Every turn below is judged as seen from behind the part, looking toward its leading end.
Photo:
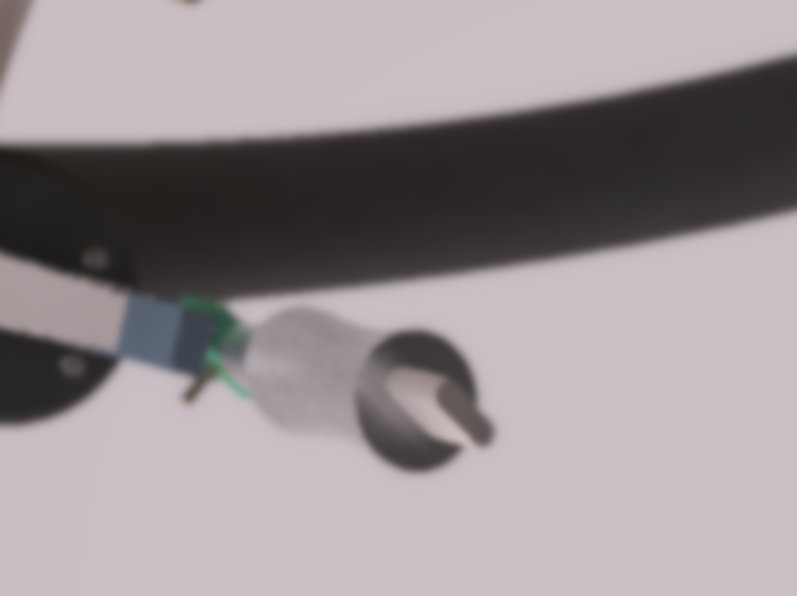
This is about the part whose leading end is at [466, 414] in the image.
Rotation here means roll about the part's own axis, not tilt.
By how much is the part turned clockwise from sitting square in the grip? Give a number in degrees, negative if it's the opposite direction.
-27

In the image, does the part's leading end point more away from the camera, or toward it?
Toward
